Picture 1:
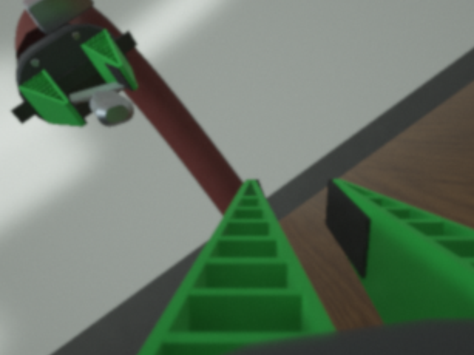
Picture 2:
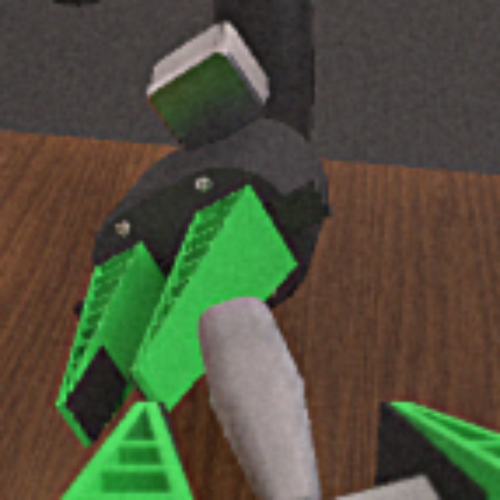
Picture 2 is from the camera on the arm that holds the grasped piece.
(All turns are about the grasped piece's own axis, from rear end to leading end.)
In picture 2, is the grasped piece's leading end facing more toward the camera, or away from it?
away

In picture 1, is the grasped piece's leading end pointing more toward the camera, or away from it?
toward

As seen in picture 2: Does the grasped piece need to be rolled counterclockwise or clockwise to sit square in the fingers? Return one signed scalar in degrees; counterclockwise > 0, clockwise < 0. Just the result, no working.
-18

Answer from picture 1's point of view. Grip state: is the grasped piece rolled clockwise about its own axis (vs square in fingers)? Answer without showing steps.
yes
